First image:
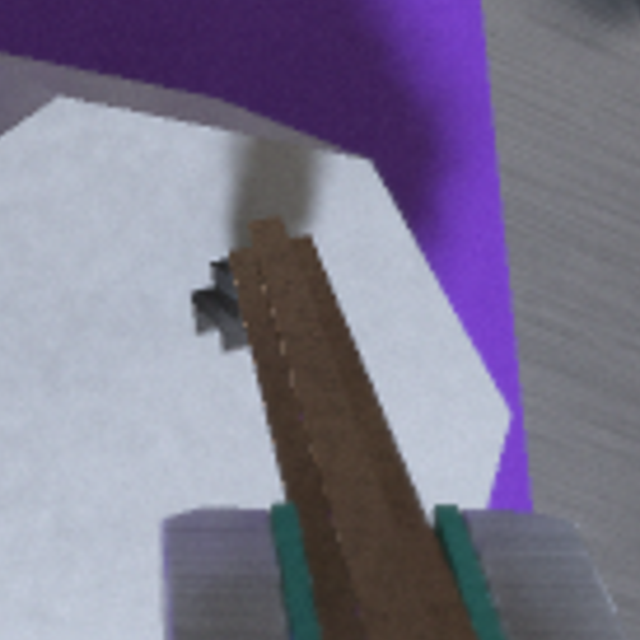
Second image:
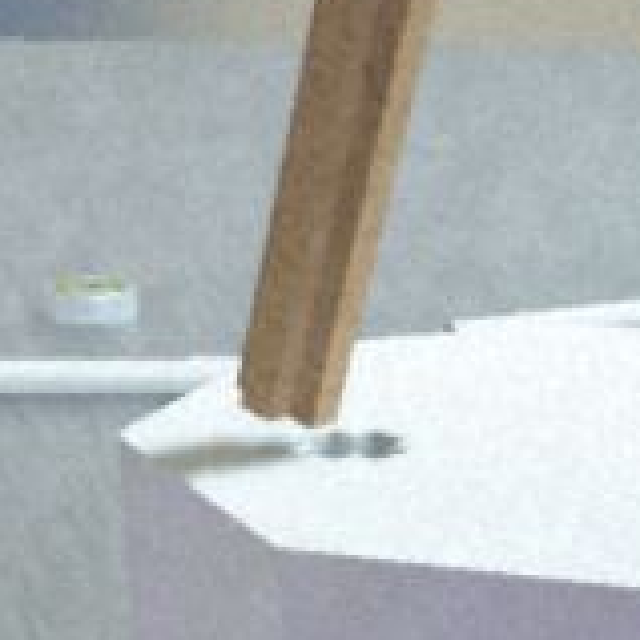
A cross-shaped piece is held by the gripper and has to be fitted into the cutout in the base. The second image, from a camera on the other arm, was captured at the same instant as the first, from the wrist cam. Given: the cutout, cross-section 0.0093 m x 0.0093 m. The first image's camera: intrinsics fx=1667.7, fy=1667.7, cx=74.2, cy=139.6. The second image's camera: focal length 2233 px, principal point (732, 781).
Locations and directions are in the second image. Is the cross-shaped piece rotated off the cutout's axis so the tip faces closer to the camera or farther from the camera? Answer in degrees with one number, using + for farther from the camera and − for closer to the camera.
11
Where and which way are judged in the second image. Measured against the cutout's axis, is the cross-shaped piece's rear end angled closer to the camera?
Yes
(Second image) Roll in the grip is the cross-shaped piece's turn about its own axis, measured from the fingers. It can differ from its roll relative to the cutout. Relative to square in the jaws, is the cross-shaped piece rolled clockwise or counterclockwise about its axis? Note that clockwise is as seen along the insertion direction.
Counterclockwise
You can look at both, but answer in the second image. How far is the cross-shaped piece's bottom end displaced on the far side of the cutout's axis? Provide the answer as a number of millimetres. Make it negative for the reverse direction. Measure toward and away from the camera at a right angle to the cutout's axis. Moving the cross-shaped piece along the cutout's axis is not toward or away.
-2
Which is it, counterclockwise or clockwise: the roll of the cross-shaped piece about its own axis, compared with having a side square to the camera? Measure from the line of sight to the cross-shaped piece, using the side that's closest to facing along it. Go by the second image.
Clockwise
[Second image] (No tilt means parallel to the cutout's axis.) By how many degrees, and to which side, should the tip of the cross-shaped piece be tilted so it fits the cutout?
13° to the right
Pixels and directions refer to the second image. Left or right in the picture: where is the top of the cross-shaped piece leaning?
Right
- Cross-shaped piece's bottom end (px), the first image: (271, 257)
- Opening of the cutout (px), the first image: (238, 302)
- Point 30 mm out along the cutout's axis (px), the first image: (369, 395)
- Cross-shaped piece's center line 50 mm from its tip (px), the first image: (342, 477)
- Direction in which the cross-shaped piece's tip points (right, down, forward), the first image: [0.02, -0.23, 0.97]
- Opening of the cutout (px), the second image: (353, 443)
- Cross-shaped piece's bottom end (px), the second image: (285, 407)
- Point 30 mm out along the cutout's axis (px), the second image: (346, 68)
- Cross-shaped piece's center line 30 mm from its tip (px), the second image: (364, 51)
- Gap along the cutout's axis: 3 mm
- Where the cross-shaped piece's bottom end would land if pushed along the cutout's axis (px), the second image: (286, 448)
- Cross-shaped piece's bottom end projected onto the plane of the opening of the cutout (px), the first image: (258, 249)
